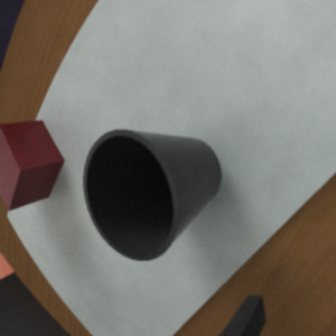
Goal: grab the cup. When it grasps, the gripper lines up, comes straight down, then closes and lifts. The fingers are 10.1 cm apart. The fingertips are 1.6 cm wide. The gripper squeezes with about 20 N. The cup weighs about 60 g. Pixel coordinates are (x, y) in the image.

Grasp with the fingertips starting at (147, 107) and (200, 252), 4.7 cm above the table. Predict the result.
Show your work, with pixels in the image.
Way in: clear.
The fingers overlap it by 3.4 cm from their tips.
Width at the pads: 7.6 cm
Once gripped, the pads press on it about 10° from head-on.
Weight: about 60 g
Center of mass: (164, 182), 1.2 cm horizontally from the middle of where it's gripped
The pads can hold that.
Answer: It's held firmly, and lifts cleanly.
